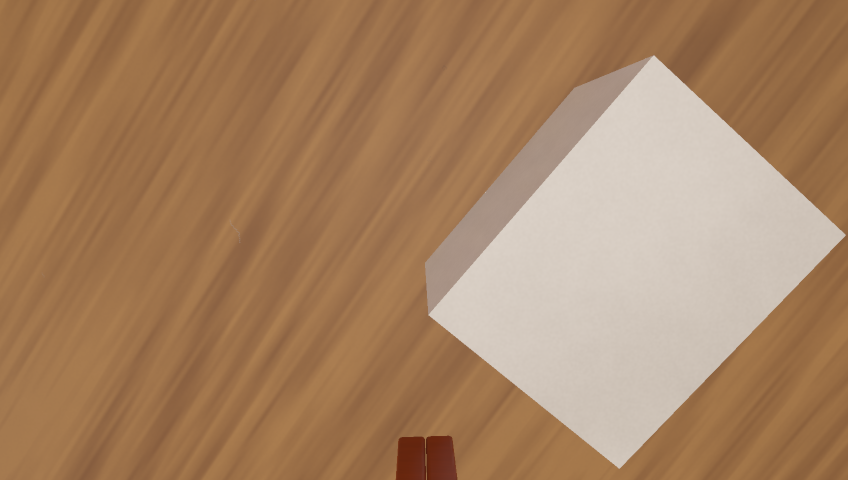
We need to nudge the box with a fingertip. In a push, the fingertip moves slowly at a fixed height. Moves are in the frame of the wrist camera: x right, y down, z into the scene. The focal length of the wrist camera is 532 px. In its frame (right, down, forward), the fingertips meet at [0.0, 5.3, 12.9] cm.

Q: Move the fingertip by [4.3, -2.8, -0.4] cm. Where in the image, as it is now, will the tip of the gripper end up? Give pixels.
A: [610, 344]

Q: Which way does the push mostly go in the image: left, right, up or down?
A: right

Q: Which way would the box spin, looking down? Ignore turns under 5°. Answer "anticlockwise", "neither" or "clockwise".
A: anticlockwise
